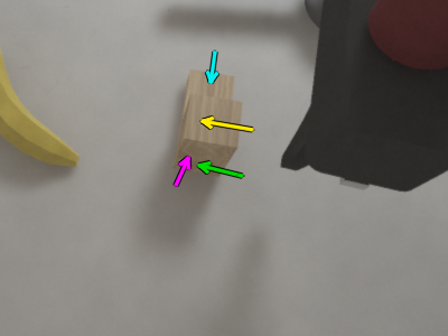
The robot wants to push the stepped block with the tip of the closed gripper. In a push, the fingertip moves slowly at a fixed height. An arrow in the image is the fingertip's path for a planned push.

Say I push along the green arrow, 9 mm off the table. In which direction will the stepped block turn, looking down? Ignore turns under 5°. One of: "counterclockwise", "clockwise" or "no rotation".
clockwise

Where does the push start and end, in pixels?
From (241, 175) to (199, 165)
